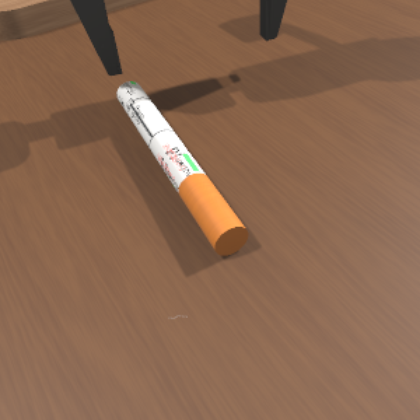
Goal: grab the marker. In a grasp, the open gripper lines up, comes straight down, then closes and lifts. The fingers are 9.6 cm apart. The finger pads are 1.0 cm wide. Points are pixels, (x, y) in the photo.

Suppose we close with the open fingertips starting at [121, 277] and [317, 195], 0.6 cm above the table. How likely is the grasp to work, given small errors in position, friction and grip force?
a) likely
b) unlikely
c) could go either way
a
